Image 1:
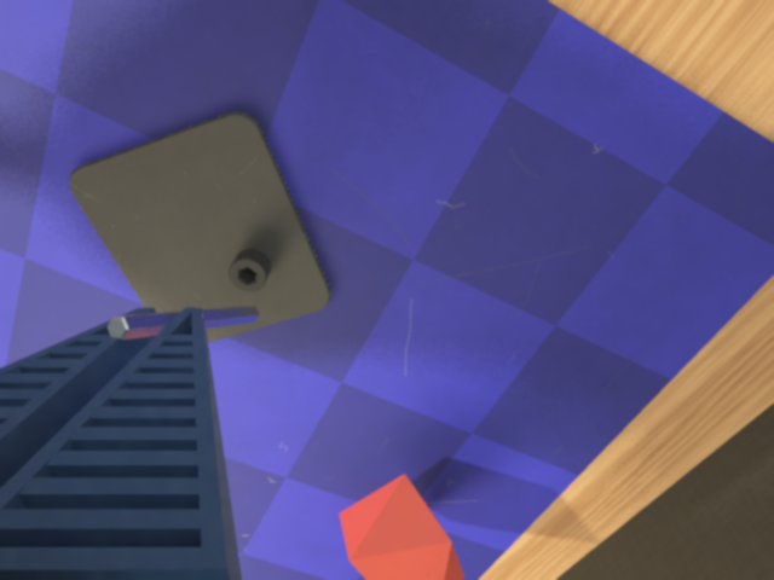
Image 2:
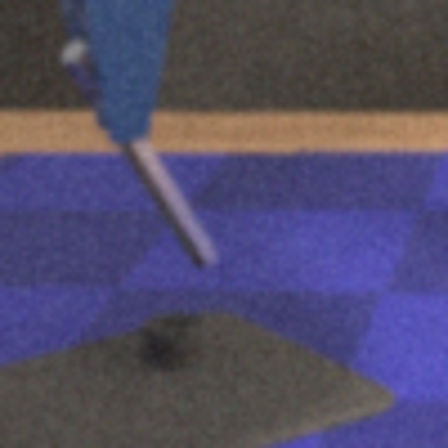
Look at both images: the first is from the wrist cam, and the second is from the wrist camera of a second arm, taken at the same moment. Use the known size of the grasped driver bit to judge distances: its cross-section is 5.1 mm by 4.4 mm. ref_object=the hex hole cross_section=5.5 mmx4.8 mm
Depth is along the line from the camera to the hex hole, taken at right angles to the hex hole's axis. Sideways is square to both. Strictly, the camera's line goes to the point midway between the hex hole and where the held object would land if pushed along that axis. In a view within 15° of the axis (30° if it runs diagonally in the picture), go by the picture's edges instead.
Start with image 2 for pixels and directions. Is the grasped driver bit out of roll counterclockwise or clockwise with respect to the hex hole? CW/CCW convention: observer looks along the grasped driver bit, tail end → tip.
Clockwise
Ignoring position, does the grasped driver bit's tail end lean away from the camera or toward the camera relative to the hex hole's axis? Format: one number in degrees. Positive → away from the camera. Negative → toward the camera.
-23
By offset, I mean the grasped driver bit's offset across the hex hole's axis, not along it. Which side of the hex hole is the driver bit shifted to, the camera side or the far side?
The far side, 4.2 mm.
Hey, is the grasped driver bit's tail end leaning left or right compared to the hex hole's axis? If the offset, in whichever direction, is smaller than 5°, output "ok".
Left
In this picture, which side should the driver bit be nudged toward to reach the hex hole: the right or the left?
It should be nudged toward the left.
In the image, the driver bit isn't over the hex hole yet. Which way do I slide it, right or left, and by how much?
Left, 6.5 mm
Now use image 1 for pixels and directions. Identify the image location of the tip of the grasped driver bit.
(252, 313)
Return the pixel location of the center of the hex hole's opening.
(247, 275)
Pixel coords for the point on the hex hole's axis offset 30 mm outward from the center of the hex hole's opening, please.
(217, 331)
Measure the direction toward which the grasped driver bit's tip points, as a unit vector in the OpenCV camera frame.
[0.27, -0.01, 0.96]
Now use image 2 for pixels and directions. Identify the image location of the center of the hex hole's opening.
(173, 322)
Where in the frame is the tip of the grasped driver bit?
(205, 259)
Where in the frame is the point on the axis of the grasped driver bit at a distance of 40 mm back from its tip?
(101, 94)
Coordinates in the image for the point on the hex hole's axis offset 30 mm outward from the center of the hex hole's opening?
(161, 156)
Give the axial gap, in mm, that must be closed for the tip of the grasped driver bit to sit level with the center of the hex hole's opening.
9.7 mm
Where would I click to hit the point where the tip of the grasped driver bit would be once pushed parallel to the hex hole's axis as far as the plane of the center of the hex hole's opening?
(209, 311)
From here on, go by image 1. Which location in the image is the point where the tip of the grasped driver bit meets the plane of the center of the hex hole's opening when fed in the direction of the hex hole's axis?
(259, 297)
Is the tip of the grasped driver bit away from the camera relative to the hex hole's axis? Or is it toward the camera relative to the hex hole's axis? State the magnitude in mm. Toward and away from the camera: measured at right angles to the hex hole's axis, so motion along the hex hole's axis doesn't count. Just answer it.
Away, 5.0 mm
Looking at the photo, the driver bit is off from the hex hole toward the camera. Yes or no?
No
